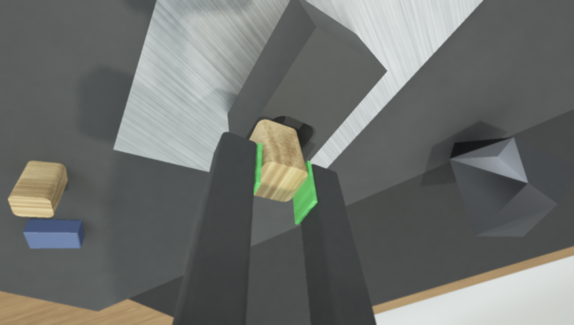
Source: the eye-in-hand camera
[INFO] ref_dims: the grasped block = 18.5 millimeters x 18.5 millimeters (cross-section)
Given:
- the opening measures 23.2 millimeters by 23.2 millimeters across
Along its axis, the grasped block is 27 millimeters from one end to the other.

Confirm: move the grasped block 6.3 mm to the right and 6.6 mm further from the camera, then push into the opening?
Not yet. Swing the grasped block's back end 3 deg to the right and 5 deg further from the camera, pivoting on its leading end. Twist it 4 deg clockwise, as seen from its back end. Then make that move, and guide it straight in.
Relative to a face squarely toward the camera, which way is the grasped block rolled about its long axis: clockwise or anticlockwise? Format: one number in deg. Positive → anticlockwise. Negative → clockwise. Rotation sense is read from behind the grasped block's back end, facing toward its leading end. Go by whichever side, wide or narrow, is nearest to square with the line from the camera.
-32
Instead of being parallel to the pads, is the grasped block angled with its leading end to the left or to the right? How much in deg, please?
6 deg left
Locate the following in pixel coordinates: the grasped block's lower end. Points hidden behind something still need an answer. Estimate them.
(271,140)
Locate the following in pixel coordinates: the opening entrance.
(285,140)
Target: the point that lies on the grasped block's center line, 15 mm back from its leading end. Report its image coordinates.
(274,162)
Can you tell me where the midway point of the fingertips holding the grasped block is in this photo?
(277,163)
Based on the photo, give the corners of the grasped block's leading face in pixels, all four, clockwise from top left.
(260,117), (299,130), (280,159), (244,149)
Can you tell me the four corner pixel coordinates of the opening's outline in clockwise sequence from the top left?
(277,113), (318,130), (292,162), (252,150)
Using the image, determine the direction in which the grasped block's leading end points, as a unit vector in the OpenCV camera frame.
[-0.14, -0.67, 0.73]
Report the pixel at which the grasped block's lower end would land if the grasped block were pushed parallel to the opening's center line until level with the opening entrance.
(269,133)
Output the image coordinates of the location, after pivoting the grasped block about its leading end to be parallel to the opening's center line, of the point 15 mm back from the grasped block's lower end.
(277,164)
